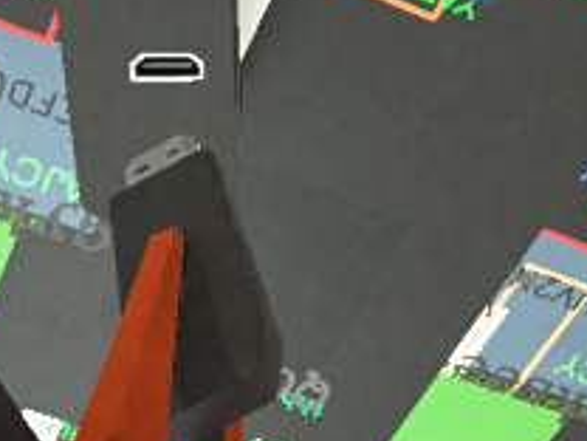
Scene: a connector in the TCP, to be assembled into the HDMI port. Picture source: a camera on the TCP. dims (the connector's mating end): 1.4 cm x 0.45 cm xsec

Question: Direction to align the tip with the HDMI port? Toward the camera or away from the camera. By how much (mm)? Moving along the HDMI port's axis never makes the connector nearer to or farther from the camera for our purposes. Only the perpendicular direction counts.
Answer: 0 mm

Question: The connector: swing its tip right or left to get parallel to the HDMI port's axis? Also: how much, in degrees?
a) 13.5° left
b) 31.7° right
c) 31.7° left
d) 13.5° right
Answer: d

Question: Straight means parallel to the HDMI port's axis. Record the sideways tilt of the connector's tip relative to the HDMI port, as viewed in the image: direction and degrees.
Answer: Left, 13.5°

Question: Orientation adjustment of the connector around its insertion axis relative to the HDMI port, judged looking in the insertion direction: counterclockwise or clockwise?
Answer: clockwise

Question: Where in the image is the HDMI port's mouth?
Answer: (166, 66)

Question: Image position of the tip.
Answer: (160, 155)

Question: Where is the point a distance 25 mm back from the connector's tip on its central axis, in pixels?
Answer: (182, 255)

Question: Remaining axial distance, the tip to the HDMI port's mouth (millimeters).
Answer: 34 mm

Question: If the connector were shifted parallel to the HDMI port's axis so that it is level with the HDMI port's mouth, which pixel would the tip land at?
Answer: (175, 66)

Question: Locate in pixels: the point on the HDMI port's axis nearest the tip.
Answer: (149, 155)

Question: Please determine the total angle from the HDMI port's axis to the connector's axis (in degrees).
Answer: 13.5°
